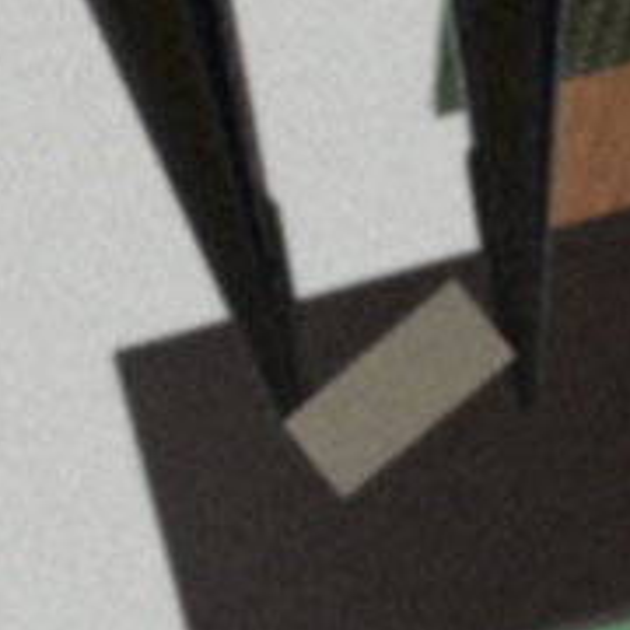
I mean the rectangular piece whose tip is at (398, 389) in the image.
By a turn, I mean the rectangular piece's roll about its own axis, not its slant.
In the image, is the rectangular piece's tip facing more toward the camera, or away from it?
toward
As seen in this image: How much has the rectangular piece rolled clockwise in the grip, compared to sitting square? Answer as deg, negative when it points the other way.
-29
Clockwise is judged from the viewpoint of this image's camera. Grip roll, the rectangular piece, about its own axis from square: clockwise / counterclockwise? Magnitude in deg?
counterclockwise, 29°
